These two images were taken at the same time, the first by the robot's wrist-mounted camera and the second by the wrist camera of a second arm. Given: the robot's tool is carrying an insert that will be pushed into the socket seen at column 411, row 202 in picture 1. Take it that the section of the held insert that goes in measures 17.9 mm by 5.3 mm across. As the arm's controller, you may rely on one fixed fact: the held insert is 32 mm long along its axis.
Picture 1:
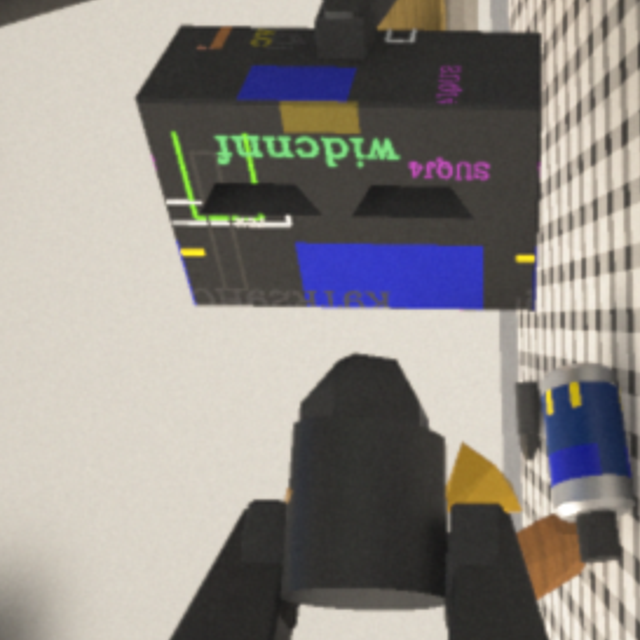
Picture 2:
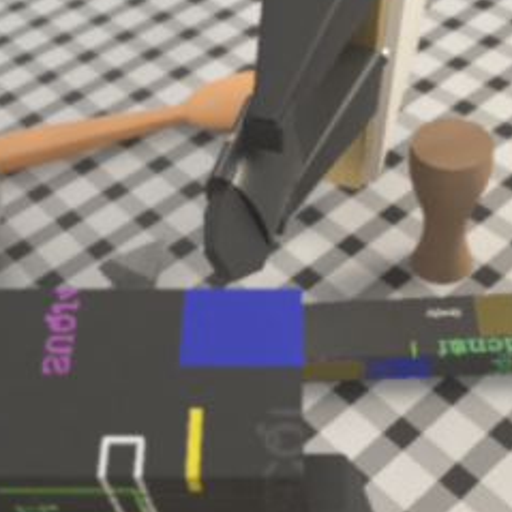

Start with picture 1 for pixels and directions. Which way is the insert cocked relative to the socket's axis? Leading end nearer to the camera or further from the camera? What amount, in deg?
Nearer, 15°

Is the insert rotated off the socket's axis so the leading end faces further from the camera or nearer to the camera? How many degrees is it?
Nearer, 15°

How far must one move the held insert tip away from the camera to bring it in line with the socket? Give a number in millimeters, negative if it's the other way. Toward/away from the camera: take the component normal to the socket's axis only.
-9

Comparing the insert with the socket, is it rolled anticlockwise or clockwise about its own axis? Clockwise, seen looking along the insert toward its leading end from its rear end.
Clockwise

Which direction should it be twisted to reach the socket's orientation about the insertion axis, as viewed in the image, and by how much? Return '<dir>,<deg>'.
counterclockwise,23

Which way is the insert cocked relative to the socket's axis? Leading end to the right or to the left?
Left
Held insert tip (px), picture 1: (373, 360)
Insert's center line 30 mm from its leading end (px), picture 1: (367, 580)
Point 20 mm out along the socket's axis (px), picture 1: (397, 288)
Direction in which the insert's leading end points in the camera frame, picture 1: [-0.06, -0.85, 0.53]
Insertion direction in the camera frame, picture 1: [0.00, -0.67, 0.75]
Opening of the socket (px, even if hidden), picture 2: (156, 411)
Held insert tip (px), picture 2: (217, 265)
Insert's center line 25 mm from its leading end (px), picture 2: (261, 161)
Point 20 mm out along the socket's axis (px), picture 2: (165, 300)
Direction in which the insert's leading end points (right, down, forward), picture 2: [-0.28, 0.77, -0.57]
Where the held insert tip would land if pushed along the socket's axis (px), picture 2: (211, 402)
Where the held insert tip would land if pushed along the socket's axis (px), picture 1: (393, 248)
